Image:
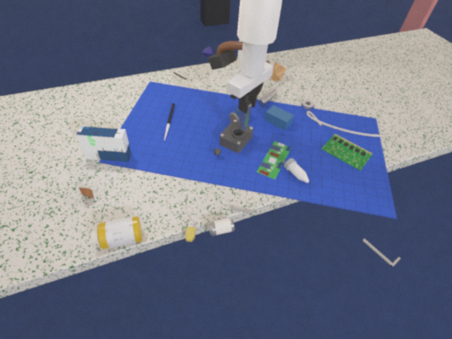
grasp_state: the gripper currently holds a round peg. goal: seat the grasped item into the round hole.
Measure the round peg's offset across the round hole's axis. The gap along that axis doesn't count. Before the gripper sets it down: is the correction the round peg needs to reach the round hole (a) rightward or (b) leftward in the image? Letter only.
b
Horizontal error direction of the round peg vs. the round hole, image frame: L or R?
R
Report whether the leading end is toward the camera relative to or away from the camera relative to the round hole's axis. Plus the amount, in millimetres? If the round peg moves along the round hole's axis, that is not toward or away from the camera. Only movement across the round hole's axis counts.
Can't tell exactly from this view: probably between 1 mm toward and 13 mm away. I'd look again from closer, or from another side.
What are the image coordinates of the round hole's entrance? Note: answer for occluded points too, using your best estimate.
(238, 131)
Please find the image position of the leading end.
(242, 127)
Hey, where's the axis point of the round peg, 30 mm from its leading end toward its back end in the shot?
(244, 116)
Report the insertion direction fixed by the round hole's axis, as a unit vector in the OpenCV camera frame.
[-0.06, 0.65, 0.76]
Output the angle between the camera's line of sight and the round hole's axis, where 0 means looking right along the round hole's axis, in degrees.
48°
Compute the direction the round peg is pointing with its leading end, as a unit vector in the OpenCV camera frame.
[-0.07, 0.64, 0.76]
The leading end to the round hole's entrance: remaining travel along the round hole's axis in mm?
Can't tell exactly from this far: probably 0 to 30 mm. A closer look would help.
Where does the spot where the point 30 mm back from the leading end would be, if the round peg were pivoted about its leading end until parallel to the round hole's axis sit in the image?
(244, 116)
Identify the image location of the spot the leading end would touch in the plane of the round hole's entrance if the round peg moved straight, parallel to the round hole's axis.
(242, 130)
